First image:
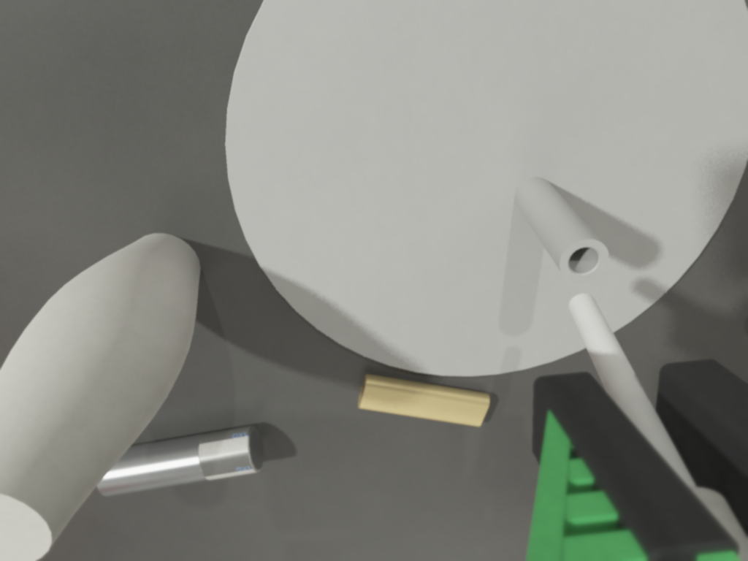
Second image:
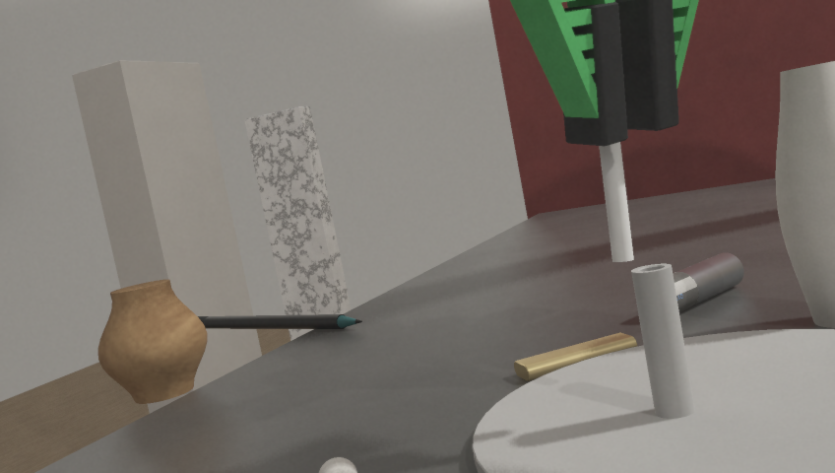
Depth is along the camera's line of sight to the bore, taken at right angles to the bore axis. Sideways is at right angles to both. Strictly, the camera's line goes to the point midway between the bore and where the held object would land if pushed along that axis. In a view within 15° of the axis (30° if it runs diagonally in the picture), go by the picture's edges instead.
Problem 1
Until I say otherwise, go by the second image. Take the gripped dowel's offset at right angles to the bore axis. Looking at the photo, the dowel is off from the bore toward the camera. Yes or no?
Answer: No
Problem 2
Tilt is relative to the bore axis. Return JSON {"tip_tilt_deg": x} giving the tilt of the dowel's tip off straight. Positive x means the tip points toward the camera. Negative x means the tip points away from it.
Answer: {"tip_tilt_deg": 4}
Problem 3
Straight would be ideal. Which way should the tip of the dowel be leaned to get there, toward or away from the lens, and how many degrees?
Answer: Away from the lens, 4°
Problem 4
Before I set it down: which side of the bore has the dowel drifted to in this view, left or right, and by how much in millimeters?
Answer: Left, 6.2 millimeters
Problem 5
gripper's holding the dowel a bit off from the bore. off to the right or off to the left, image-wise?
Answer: to the left
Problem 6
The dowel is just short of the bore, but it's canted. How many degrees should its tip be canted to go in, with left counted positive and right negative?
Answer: -3°
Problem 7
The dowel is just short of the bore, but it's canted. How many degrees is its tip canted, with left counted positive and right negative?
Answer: +3°
